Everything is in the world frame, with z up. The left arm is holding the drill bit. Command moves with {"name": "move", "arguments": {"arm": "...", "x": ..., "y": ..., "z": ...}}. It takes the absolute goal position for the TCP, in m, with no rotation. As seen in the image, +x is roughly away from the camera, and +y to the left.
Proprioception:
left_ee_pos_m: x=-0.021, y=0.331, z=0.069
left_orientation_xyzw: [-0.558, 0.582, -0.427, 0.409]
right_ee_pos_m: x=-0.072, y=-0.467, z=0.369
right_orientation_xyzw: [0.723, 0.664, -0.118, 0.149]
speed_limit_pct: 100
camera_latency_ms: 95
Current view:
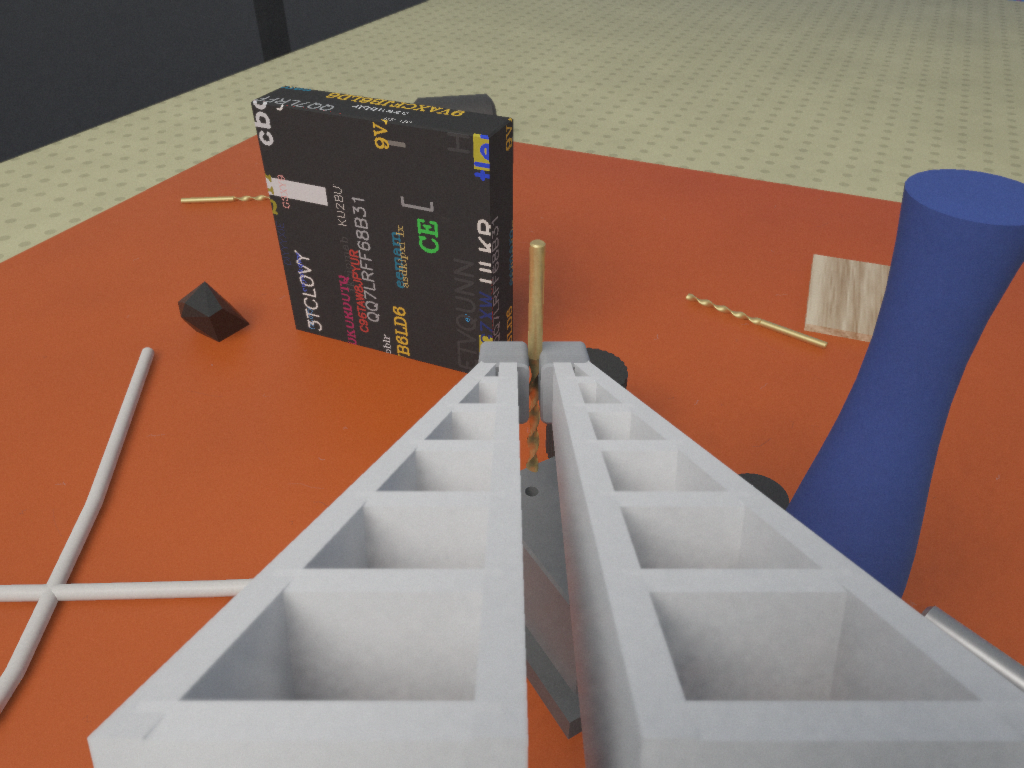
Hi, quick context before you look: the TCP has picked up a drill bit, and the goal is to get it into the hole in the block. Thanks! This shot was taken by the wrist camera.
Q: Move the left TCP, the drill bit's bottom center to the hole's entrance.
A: {"name": "move", "arguments": {"arm": "left", "x": -0.021, "y": 0.331, "z": 0.062}}
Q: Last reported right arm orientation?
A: [0.723, 0.664, -0.118, 0.149]
